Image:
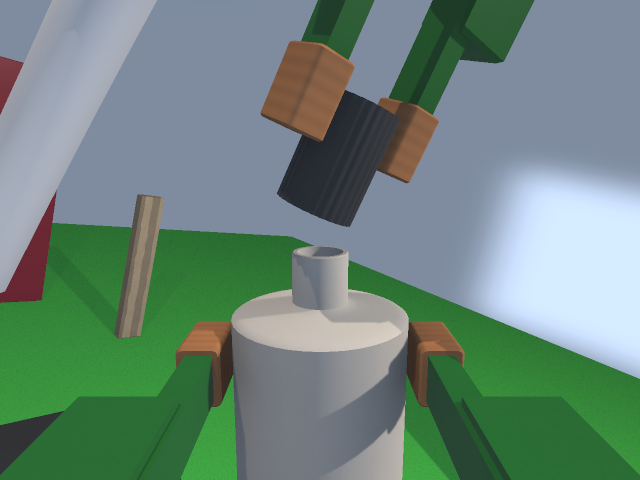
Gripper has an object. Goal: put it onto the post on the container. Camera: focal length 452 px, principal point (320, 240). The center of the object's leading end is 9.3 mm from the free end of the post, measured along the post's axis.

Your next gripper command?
Tilt the object's tail end 24 deg left, pivoting on its leading end. Move the object 1 mm right and 1 mm farther from the camera. Then guide it straight on.
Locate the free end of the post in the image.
(320, 251)
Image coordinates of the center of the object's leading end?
(313, 209)
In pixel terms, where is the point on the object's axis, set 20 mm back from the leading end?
(353, 120)
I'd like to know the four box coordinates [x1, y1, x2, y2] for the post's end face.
[291, 245, 348, 257]
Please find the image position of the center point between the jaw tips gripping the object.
(338, 151)
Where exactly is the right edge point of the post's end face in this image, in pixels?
(348, 251)
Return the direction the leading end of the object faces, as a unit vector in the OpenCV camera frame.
[-0.41, 0.89, 0.18]
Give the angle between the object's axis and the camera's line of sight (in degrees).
83 deg
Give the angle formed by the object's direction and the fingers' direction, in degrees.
0 deg
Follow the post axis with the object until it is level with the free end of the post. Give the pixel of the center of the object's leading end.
(313, 252)
